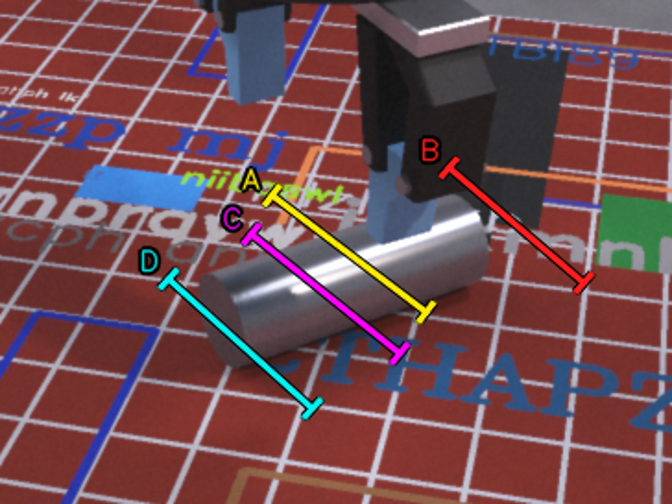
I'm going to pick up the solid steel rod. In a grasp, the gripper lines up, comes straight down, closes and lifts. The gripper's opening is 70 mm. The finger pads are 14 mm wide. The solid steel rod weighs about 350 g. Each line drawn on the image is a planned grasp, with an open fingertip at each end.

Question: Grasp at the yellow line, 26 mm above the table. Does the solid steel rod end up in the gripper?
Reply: No.
